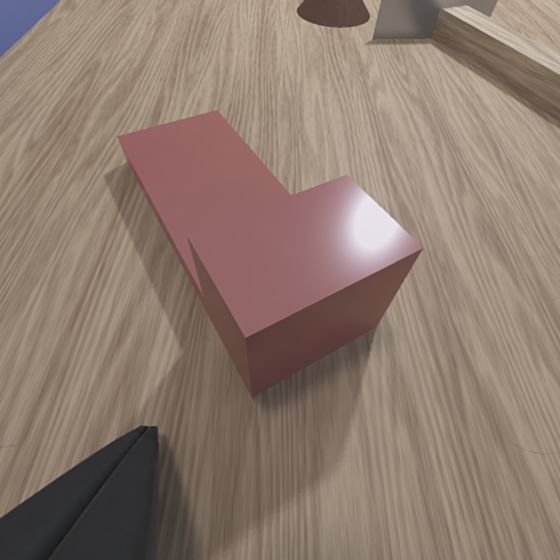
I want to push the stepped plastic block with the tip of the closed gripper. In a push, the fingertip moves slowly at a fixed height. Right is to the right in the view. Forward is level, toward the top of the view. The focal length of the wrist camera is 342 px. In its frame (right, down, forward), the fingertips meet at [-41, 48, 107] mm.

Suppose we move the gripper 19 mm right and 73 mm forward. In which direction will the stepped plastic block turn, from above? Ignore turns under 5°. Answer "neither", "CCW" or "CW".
neither

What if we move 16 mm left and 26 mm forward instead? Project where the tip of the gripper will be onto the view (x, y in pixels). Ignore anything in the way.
[120, 352]

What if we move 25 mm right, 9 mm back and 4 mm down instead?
[229, 466]

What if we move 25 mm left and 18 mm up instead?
[38, 418]

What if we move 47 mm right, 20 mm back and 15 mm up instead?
[309, 510]

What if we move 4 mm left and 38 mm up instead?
[84, 397]
